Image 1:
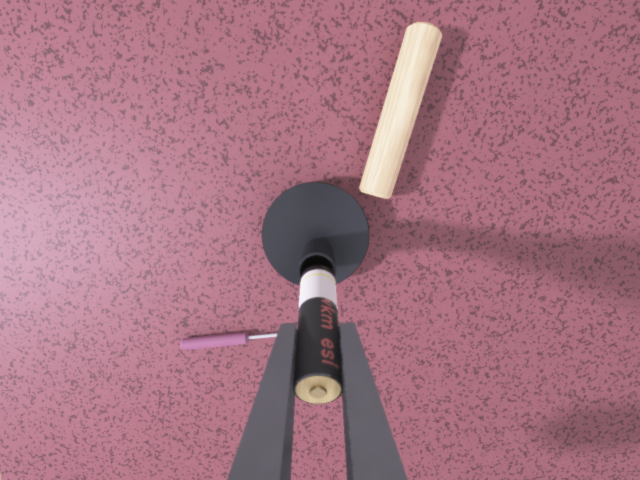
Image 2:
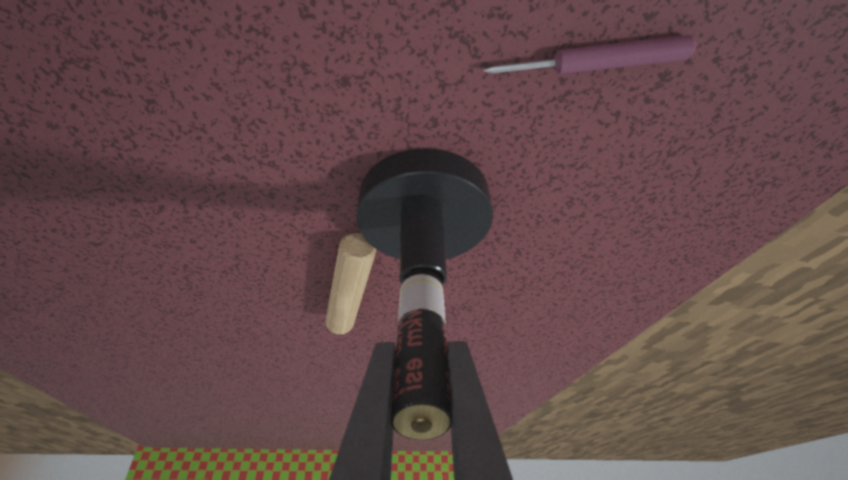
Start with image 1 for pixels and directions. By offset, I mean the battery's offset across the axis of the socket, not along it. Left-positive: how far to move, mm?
0.9 mm
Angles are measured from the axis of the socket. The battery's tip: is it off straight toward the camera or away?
Toward, by 20°.
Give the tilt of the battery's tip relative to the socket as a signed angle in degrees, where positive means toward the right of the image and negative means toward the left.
-2°
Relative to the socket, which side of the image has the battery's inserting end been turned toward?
Left
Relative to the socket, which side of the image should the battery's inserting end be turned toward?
Right
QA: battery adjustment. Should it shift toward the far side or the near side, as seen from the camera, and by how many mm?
Near side, 2.4 mm
